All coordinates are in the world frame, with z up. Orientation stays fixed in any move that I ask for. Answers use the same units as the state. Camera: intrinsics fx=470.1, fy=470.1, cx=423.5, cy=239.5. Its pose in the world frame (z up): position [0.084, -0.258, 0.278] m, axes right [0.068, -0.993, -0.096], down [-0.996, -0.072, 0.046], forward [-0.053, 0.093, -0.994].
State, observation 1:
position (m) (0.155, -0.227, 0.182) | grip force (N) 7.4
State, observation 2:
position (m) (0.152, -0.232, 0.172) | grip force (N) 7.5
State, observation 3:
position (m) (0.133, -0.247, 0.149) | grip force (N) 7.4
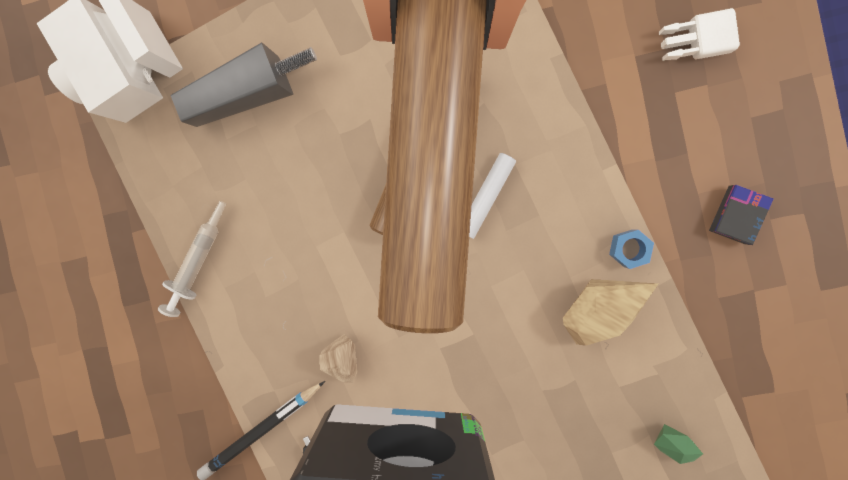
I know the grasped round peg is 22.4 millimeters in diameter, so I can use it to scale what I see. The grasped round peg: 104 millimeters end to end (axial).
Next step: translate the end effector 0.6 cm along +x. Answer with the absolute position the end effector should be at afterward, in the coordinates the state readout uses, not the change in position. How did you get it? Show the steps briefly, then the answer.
Now at (0.133, -0.247, 0.149)
Move by (0.006, 0.000, 0.000)
x: 0.133 + 0.006 = 0.139
y: -0.247 + 0.000 = -0.247
z: 0.149 + 0.000 = 0.149
Answer: (0.139, -0.247, 0.149)
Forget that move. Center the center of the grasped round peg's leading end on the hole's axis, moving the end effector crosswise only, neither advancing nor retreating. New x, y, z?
(0.133, -0.247, 0.149)
